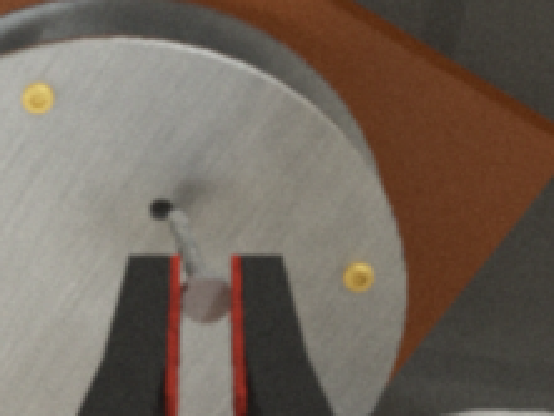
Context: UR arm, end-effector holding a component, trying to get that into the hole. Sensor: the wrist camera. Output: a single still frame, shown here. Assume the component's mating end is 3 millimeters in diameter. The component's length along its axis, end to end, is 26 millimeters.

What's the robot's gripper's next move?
Swing the component's tail end 8° left and 6° farther from the camera, pivoting on its tip. Move the component 2 mm left and 1 mm closer to the camera. Then push it straight in.
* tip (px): (176, 217)
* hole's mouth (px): (161, 209)
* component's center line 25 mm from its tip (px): (205, 295)
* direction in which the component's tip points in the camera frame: [-0.18, -0.19, 0.96]
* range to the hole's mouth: 21.6 cm
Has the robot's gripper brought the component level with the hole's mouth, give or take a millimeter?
yes
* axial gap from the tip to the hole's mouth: 1 mm
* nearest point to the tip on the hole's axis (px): (161, 212)
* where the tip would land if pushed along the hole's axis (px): (176, 215)
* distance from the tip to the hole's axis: 3 mm
